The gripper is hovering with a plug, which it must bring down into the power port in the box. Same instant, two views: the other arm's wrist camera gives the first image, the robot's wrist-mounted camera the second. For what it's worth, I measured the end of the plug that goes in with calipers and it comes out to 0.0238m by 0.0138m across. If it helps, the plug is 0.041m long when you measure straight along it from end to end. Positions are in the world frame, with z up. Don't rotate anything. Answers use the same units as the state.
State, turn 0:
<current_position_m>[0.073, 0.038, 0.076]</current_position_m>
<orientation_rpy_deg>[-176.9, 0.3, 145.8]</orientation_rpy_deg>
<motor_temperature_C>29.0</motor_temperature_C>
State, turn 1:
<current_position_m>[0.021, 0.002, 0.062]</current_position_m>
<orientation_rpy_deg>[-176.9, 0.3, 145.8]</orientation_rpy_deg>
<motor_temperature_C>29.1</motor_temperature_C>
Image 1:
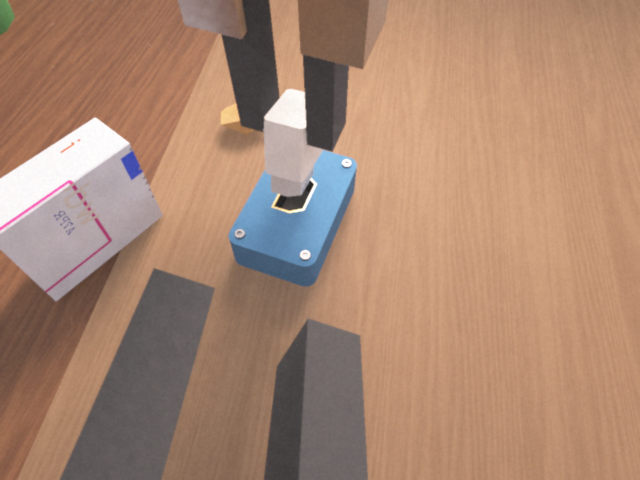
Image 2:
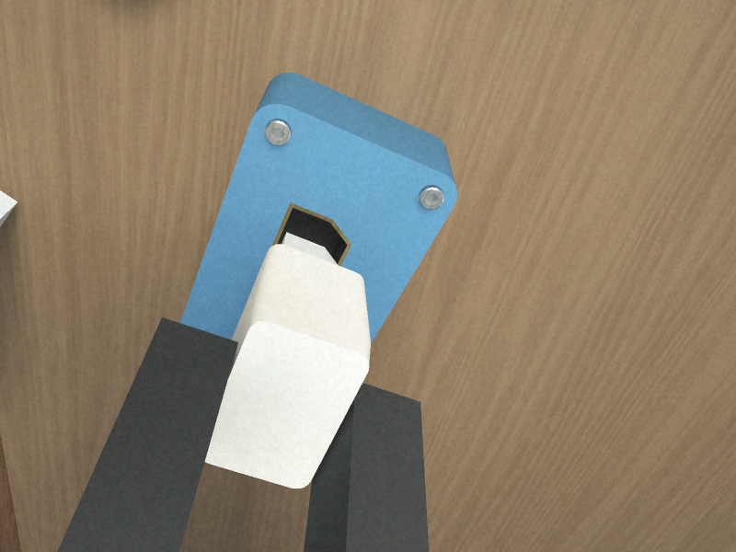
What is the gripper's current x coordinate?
0.021

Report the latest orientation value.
[-176.9, 0.3, 145.8]

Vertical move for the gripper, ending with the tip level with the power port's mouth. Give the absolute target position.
[0.021, 0.002, 0.052]
